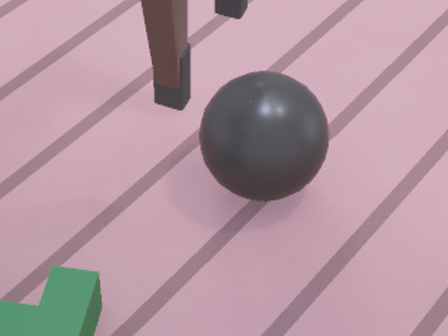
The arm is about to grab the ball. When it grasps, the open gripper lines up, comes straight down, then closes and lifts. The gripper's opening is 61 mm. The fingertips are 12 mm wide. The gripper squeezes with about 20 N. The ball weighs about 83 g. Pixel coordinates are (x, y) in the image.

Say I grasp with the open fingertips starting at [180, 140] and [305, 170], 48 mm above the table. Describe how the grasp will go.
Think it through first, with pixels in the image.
Way in: clear.
The fingers overlap it by 4 mm from their tips.
They meet a corner or a slope.
That's too steep for friction to hold.
Answer: It slips out as the fingers close.
